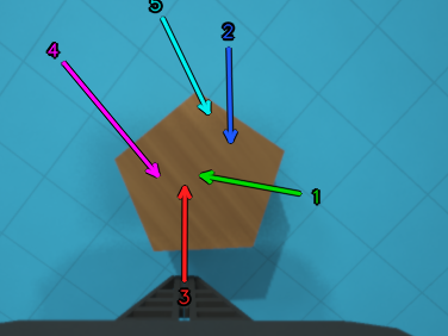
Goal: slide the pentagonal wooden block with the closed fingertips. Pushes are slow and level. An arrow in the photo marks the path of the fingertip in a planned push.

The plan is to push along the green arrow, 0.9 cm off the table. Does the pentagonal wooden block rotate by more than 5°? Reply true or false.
false
